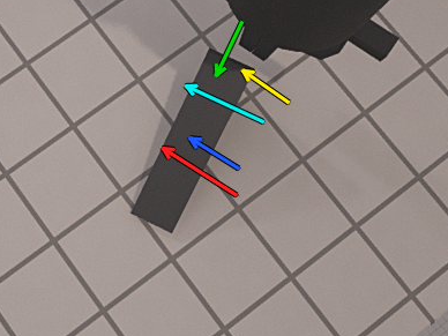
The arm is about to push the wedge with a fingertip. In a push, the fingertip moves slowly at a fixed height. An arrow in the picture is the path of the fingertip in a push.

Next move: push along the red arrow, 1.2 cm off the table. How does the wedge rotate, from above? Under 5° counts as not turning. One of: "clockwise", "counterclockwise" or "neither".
clockwise
